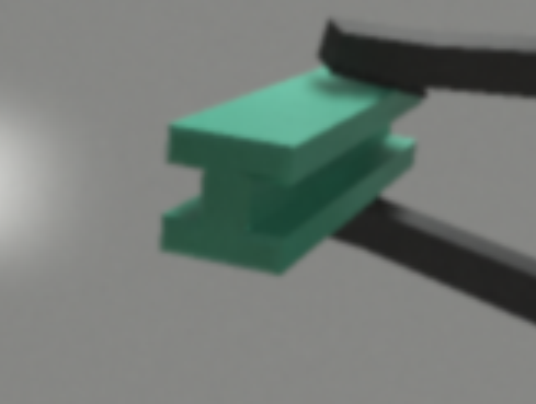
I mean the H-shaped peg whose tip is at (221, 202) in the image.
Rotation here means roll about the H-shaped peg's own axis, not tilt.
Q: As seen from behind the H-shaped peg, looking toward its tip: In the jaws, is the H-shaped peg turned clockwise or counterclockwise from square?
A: Clockwise
